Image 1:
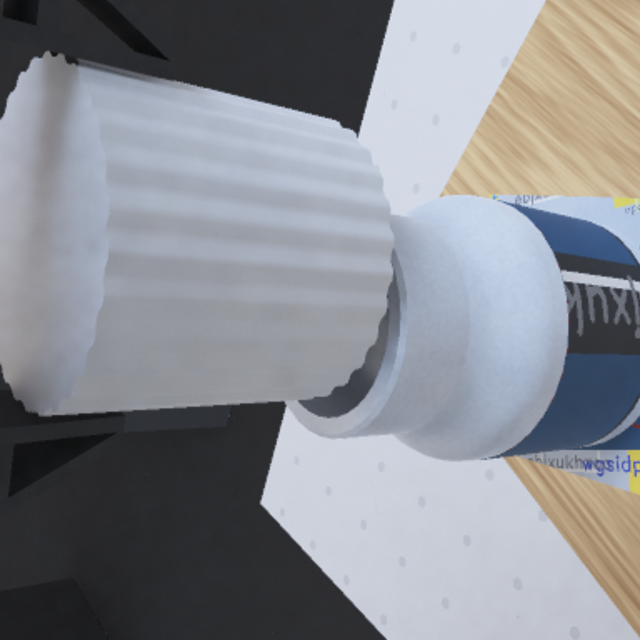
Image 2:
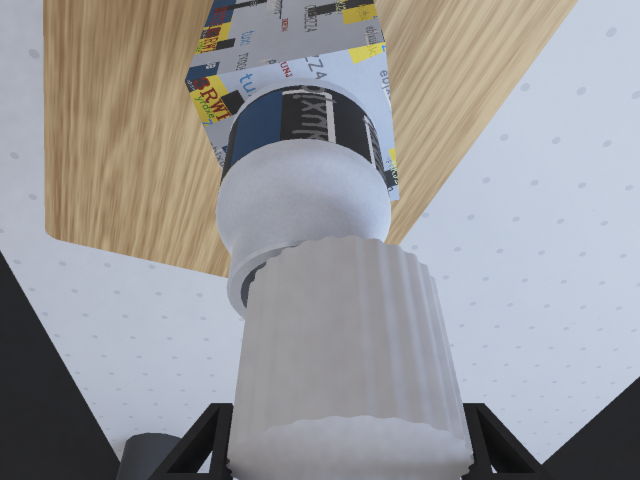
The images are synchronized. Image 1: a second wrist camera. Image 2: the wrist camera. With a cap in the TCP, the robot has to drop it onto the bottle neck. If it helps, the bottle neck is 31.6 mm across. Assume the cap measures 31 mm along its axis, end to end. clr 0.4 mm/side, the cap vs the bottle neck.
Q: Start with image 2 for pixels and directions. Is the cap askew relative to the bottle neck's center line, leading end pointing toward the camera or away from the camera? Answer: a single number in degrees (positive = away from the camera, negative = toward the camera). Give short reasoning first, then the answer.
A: If it were straight, the cap would be seen about 53° from end-on
It's seen about 53° from end-on
Its rear end leans 53 - 53 = 0°
=> 0

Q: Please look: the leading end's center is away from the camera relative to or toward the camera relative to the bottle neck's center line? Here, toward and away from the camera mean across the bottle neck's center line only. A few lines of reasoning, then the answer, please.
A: Image 2: leading end at (342, 301), bottle neck at (304, 296)
Image 1: leading end at (305, 259), bottle neck at (327, 321)
Let g be the gap along the axis, d the offset away from image 2's camera, and s the offset to the right in image 2
s ≈ 7.6 mm
In image 2 it looks 1.1 mm out along the axis: 0.79 g + 0.61 d - 0.03 s = 1.1
In image 1 it looks 3.2 mm out along the axis: 0.82 g - 0.55 d - 0.14 s = 3.2
Solving: g = 3.6 mm, d = -2.4 mm
=> toward

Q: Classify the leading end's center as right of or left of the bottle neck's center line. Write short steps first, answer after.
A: Leading end at (342, 301), bottle neck at (304, 296)
Gap along the axis ≈ 3.6 mm
Pushed straight on, it lands at (341, 287)
Its miss has a component of 37.5 px right
Scale that way ≈ 4.91 px/mm
Offset = 37.5 / 4.91 = 7.6 mm
=> right
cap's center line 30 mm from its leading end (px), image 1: (52, 237)
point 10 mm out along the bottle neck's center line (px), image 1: (260, 318)
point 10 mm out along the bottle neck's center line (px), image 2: (304, 338)
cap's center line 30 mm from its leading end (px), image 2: (348, 459)
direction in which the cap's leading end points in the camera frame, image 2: [0.00, -0.71, 0.70]
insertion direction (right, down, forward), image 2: [-0.02, -0.71, 0.70]
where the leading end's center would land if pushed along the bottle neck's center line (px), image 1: (328, 262)
